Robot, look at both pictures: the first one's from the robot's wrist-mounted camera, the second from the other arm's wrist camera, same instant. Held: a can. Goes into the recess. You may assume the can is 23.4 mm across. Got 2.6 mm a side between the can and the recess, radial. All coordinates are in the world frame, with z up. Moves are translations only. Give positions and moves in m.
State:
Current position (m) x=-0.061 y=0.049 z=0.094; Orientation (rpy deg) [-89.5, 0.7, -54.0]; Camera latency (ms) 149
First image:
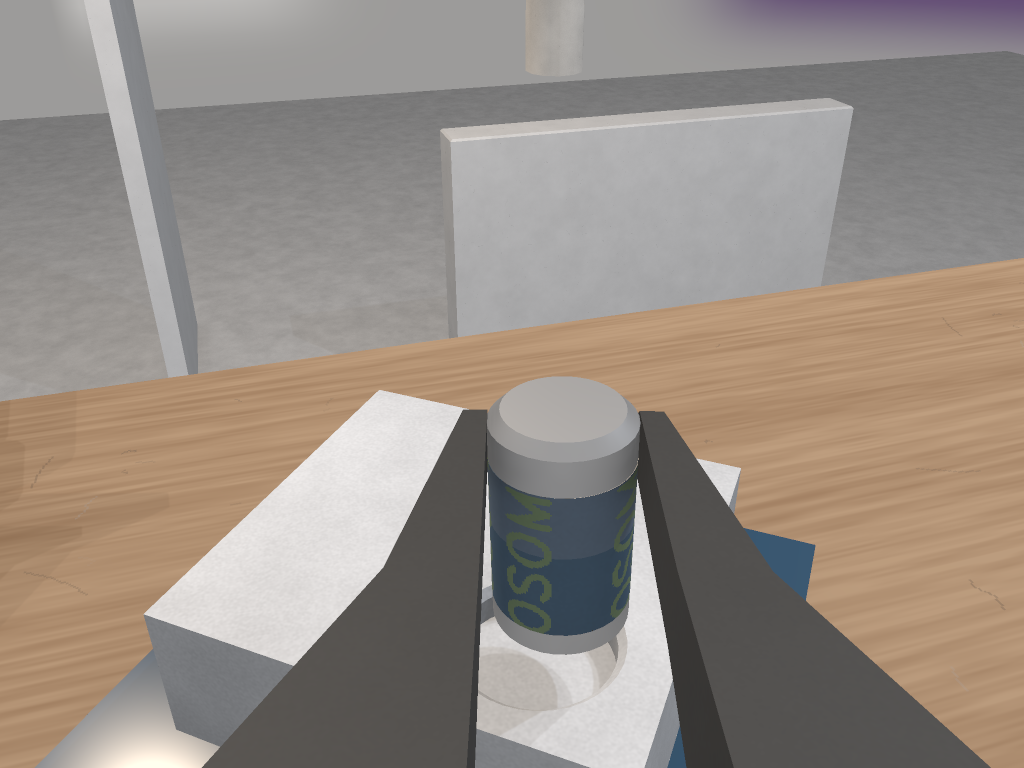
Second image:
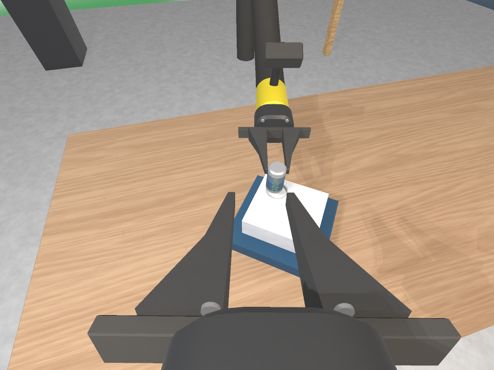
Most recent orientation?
[-89.5, 0.7, -54.0]
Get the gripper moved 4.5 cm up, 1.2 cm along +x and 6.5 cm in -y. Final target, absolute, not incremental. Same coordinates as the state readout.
x=-0.049 y=-0.016 z=0.139
